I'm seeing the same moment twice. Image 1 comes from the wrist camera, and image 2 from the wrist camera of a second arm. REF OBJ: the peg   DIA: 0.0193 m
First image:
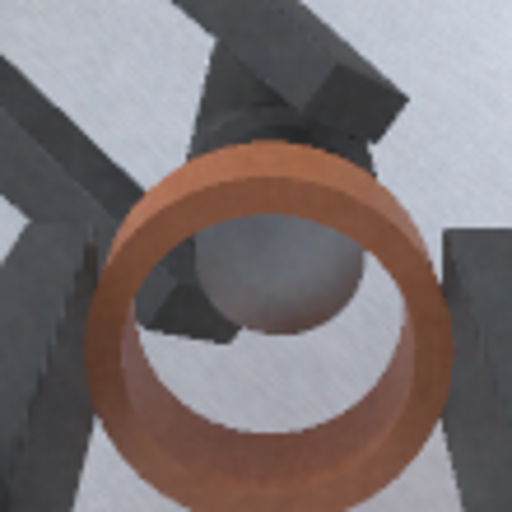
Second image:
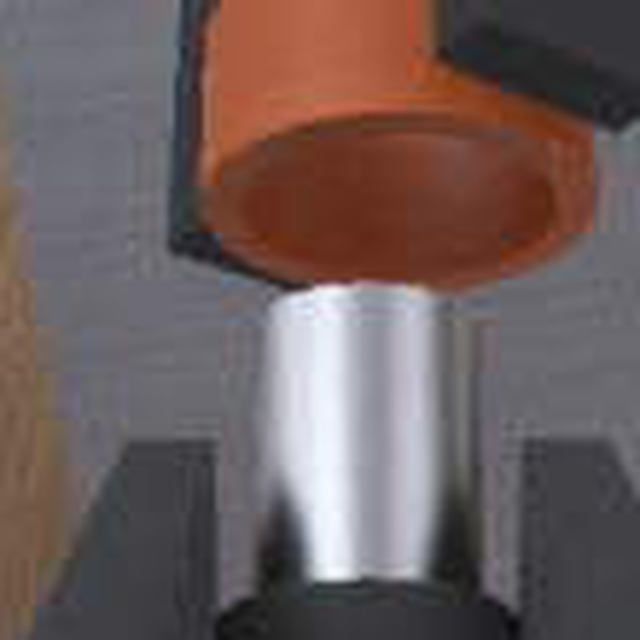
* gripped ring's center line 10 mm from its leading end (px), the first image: [268, 335]
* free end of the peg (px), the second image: [367, 331]
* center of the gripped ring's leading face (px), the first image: [269, 307]
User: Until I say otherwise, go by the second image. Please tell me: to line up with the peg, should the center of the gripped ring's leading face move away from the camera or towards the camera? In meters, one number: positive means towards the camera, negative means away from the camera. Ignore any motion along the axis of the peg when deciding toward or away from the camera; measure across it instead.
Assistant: 0.0006
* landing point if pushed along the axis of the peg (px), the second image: [401, 333]
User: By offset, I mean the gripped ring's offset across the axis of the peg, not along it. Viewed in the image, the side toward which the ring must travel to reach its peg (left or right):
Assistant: Left
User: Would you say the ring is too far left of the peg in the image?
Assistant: No
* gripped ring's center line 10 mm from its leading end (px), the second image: [398, 114]
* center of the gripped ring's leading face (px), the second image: [400, 211]
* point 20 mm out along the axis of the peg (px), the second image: [366, 130]
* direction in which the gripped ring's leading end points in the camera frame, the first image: [-0.03, -0.16, 0.99]
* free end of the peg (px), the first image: [280, 253]
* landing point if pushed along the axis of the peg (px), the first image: [269, 277]
